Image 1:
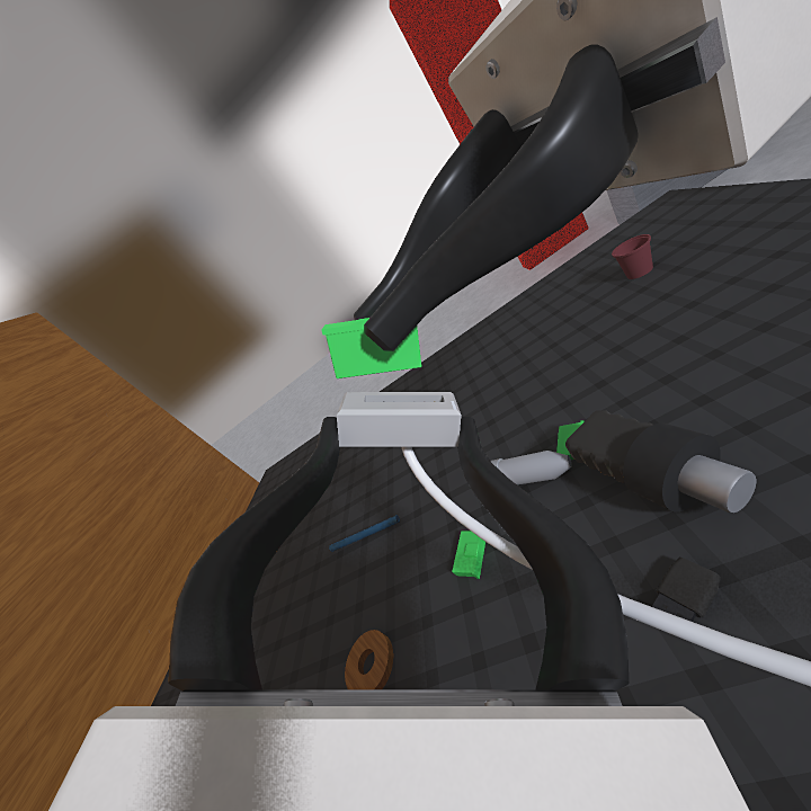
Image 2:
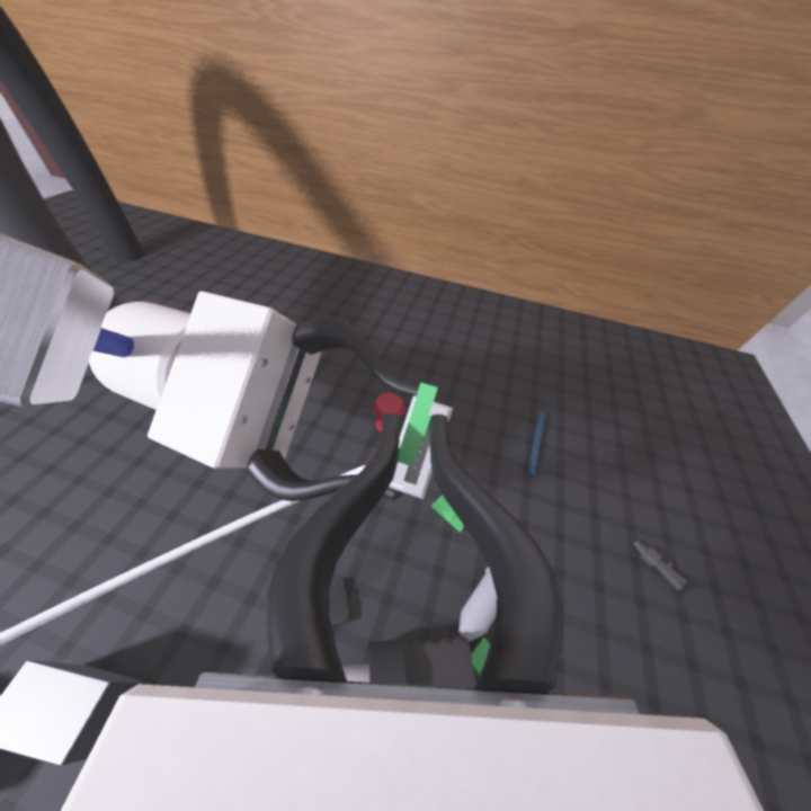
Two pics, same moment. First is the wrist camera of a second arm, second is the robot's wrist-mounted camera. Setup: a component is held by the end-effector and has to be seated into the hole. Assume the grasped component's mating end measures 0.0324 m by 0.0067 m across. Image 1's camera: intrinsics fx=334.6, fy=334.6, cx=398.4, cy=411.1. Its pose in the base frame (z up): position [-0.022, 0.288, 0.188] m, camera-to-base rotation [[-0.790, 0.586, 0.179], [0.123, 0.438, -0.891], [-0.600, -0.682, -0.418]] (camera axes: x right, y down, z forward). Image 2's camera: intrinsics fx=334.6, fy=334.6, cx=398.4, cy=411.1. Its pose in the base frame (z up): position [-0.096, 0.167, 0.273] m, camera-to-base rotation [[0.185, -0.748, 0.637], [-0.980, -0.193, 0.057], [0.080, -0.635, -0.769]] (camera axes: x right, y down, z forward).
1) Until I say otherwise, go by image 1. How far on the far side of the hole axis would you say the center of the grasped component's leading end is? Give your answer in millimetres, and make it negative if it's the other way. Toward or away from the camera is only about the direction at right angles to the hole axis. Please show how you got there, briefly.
Leading end at (379, 370), hole at (404, 398)
Gap along the axis ≈ 14.2 mm
Pushed straight in, it lands at (379, 404)
Its miss has a component of 5.3 px to the near side
Scale that way ≈ 1.02 px/mm
Offset = 5.3 / 1.02 = 5.2 mm
Final answer: -5.2
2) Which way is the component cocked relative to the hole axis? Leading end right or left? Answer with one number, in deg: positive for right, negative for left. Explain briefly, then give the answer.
Leading end at (379, 370)
10 mm back along its center line: (374, 344)
If it were straight, that would be at (378, 344)
The difference has a component of 3.8 px left
At about 2.72 px/mm, that's 3.8 / 2.72 = 1.4 mm
Its rear end leans asin(1.4 / 10) = 8° that way, so its leading end points right
Final answer: 8
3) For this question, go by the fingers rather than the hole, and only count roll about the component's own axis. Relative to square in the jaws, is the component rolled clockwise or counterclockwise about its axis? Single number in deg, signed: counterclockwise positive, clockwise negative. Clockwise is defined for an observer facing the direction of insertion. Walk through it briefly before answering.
Across its leading end, its midline runs from (337, 376) to (421, 364)
Square in the fingers, that would run from (337, 380) to (418, 360)
So it's rolled about 17° clockwise
Final answer: -17
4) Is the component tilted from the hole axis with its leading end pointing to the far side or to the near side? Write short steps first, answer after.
Leading end at (379, 370)
10 mm back along its center line: (374, 344)
If it were straight, that would be at (378, 344)
The difference has a component of 0.2 px to the near side
At about 0.72 px/mm, that's 0.2 / 0.72 = 0.3 mm
Its rear end leans asin(0.3 / 10) = 2° that way, so its leading end points to the far side
Final answer: Far side
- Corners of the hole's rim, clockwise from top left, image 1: (365, 395), (442, 395), (444, 402), (363, 402)
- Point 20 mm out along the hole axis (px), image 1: (404, 351)
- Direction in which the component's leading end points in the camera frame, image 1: [0.14, 0.87, 0.46]
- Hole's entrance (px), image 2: (420, 452)
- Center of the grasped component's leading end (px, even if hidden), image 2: (416, 430)
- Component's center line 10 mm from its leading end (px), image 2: (416, 427)
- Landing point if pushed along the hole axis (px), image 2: (415, 430)
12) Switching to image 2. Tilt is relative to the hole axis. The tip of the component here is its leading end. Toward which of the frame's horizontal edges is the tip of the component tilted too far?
Toward the bottom edge
